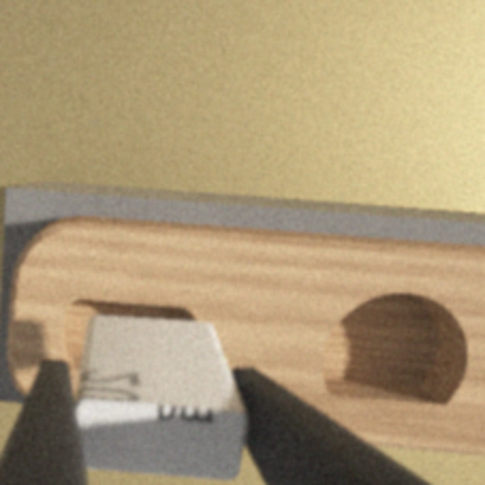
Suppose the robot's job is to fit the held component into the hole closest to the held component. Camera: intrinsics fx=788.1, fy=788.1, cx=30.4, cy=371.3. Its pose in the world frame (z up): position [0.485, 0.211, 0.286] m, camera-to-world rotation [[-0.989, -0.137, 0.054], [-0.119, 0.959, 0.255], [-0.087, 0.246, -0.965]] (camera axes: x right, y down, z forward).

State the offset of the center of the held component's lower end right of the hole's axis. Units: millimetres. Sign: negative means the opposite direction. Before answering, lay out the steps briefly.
Tip at (147, 345), hole at (128, 339)
Gap along the axis ≈ 19.4 mm
Pushed straight in, it lands at (141, 322)
Its miss has a component of 13.2 px right
Scale that way ≈ 5.51 px/mm
Offset = 13.2 / 5.51 = 2.4 mm
Final answer: 2.4

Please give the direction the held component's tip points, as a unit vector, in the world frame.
[-0.01, -0.10, -0.99]

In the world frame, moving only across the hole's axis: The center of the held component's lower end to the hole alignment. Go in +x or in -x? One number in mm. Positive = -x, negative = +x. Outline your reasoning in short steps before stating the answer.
Move right ≈ -2.4 mm, along [-0.99, -0.12, 0.00]
Move down in the image ≈ 3.1 mm, along [-0.12, 0.99, 0.00]
x: -2.4 × -0.99 + 3.1 × -0.12 = 2.0 mm
Final answer: -2.0

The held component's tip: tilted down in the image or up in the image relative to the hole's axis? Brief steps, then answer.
Tip at (147, 345)
30 mm back along its center line: (155, 421)
If it were straight, that would be at (161, 398)
The difference has a component of 23.5 px down in the image
At about 7.82 px/mm, that's 23.5 / 7.82 = 3.0 mm
Its back end leans asin(3.0 / 30) = 6° that way, so its tip points up in the image
Final answer: Up

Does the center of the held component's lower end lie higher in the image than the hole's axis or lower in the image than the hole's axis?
Higher

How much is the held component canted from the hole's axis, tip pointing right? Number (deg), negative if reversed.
1

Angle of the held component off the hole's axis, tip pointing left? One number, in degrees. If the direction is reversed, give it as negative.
-1

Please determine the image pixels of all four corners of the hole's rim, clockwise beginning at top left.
(64, 297), (199, 308), (190, 380), (59, 369)

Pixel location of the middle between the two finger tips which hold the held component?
(146, 384)

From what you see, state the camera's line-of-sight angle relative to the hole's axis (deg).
12 deg

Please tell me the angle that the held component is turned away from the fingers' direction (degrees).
6 deg
